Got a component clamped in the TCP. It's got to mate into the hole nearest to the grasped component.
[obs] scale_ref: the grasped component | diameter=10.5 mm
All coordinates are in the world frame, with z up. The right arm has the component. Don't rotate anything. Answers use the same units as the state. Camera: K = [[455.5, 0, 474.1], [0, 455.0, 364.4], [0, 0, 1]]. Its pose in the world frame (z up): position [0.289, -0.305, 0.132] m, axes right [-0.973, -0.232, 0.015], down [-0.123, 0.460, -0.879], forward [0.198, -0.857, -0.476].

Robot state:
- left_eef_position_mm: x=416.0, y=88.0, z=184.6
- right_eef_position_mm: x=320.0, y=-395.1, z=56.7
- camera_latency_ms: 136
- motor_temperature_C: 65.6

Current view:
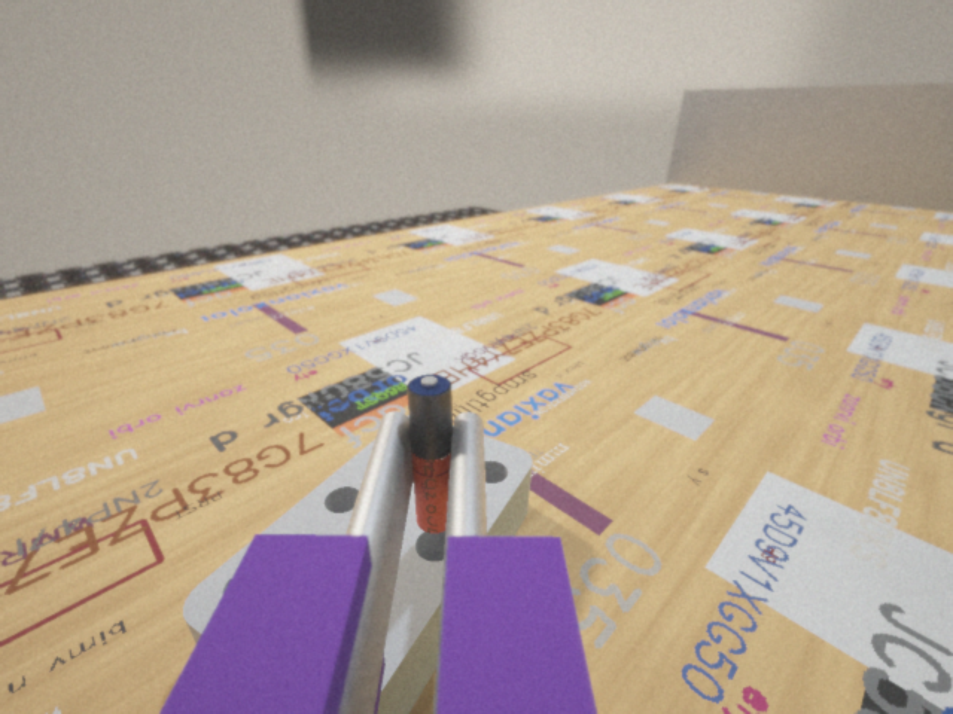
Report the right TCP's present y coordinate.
-395.1
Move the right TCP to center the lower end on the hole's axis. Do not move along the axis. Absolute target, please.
x=320.0, y=-394.7, z=56.7
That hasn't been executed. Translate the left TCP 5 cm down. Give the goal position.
x=416.0, y=88.0, z=134.6
